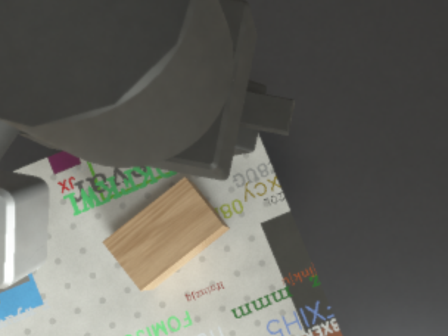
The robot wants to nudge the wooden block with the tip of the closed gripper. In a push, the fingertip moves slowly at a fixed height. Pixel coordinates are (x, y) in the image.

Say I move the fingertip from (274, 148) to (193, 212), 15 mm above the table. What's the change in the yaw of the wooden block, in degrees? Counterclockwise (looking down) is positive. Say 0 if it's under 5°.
0
